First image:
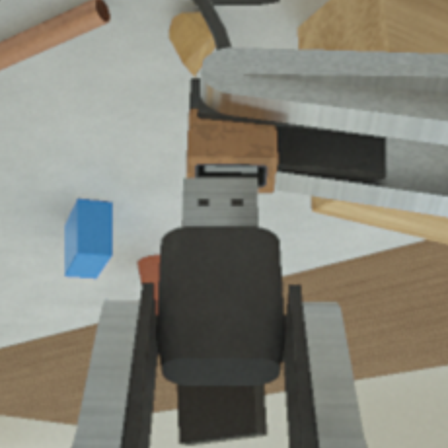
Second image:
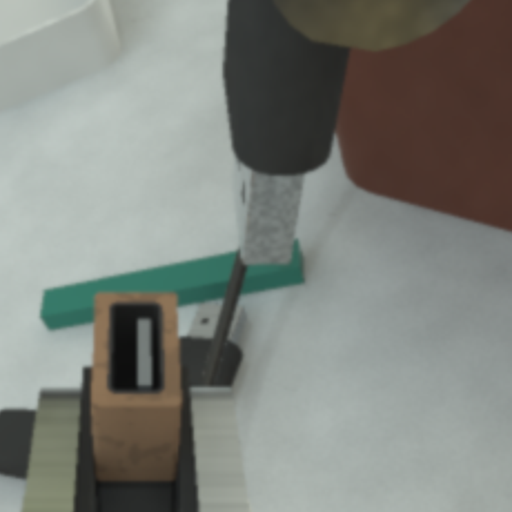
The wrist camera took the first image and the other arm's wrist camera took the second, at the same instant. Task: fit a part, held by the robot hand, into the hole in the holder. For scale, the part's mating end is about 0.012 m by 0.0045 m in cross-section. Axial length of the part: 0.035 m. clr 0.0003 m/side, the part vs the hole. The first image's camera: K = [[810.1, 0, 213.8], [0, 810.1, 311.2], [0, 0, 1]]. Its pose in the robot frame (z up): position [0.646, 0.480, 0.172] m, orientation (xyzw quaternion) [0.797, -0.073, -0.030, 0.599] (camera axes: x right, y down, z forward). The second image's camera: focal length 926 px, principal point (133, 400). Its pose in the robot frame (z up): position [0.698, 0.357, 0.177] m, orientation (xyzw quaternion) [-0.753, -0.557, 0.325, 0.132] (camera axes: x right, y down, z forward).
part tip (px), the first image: (220, 186)
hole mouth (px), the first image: (231, 175)
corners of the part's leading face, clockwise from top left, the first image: (182, 176), (257, 176), (256, 196), (183, 196)
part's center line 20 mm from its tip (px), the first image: (220, 283)
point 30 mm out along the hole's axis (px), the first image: (230, 304)
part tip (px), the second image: (259, 223)
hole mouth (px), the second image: (136, 346)
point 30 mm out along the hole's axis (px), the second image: (136, 93)
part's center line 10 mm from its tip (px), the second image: (270, 134)
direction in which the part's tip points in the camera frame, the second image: [0.01, 0.63, 0.77]
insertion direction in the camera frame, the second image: [0.00, 0.65, 0.76]
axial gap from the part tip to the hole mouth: 14.8 mm
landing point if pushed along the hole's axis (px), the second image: (245, 331)
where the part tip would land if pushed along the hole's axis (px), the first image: (221, 125)
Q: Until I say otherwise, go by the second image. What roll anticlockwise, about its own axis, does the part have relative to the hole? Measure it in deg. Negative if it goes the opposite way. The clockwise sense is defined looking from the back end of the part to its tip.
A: 1
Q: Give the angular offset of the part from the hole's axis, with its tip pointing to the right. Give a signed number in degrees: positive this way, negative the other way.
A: 0
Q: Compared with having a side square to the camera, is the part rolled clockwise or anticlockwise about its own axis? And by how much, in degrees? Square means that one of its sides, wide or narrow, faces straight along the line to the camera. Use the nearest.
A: anticlockwise, 10°
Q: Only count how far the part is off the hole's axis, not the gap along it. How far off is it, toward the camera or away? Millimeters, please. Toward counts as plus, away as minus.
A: -3.1 mm
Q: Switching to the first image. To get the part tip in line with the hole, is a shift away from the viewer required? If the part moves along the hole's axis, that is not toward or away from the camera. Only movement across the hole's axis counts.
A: yes
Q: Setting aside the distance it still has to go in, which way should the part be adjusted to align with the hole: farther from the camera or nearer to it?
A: Farther
